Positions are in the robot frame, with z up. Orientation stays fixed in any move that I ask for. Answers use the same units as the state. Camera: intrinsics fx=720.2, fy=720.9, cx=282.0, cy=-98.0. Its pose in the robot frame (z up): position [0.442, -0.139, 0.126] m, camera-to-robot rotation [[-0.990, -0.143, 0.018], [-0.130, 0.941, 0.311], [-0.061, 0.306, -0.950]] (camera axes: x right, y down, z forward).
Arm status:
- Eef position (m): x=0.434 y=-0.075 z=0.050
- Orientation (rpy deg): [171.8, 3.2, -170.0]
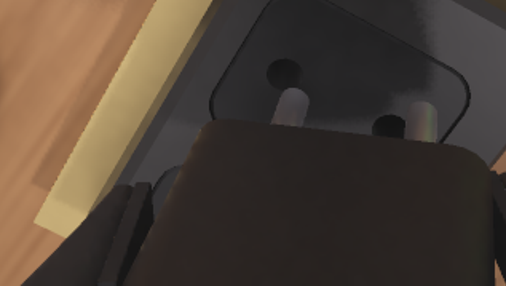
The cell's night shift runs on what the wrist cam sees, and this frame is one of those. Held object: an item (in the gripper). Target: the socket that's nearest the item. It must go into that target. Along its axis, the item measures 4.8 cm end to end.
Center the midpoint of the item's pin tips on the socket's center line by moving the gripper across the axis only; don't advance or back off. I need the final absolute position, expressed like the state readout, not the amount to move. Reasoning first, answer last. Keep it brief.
Now at x=0.434 y=-0.075 z=0.050
Move by x=0.002 y=0.003 z=0.000
x: 0.434 + 0.002 = 0.436
y: -0.075 + 0.003 = -0.072
z: 0.050 + 0.000 = 0.050
So: x=0.436 y=-0.072 z=0.050

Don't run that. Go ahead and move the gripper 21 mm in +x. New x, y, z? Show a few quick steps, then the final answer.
Now at x=0.434 y=-0.075 z=0.050
Move by x=0.021 y=0.000 z=0.000
x: 0.434 + 0.021 = 0.455
y: -0.075 + 0.000 = -0.075
z: 0.050 + 0.000 = 0.050
So: x=0.455 y=-0.075 z=0.050
